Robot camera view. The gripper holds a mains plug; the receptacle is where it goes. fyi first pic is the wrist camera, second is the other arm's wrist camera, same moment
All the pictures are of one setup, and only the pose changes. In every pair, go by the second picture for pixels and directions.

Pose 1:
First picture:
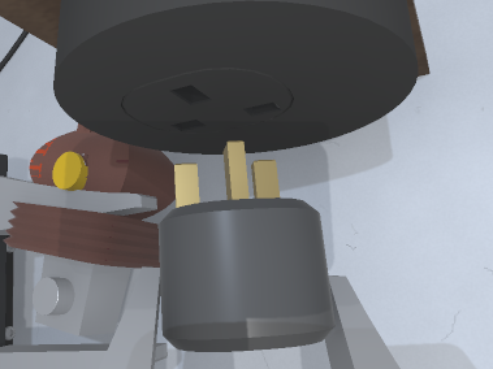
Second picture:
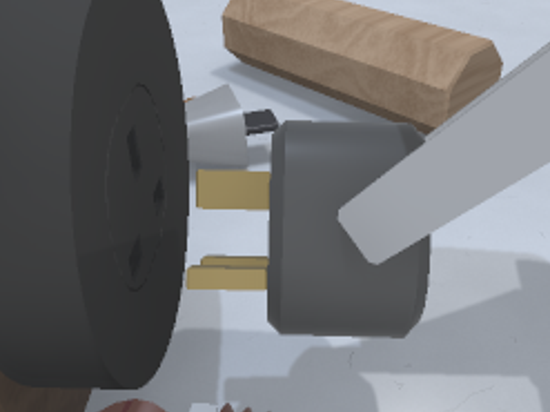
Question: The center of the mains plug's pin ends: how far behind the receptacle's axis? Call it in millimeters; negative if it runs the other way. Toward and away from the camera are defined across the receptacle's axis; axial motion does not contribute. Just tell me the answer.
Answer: +6.4
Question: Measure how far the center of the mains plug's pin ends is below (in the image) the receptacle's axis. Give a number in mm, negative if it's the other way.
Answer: +7.7
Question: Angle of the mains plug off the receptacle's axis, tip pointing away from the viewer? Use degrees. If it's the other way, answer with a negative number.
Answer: -3
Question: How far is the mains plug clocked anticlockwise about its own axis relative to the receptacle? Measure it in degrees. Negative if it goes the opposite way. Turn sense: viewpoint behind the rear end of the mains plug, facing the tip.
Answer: -34
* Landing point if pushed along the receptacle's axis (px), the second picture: x=149, y=224

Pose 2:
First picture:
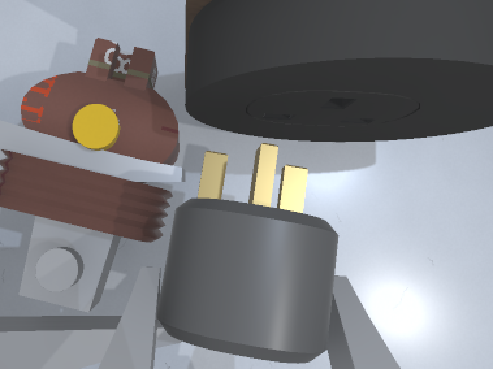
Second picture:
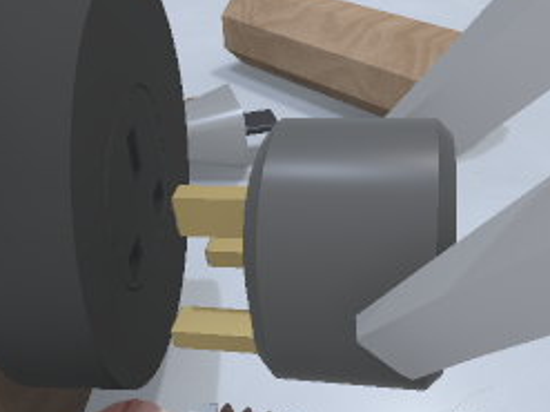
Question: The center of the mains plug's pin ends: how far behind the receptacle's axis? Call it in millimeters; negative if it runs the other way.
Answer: -12.6
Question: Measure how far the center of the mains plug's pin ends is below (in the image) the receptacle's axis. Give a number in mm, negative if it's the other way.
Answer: +10.9
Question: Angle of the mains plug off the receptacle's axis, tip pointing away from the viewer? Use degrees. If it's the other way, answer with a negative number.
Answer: +8
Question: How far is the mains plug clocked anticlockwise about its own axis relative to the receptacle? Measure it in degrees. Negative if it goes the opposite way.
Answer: 0
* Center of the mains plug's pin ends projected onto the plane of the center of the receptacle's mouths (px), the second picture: x=121, y=244
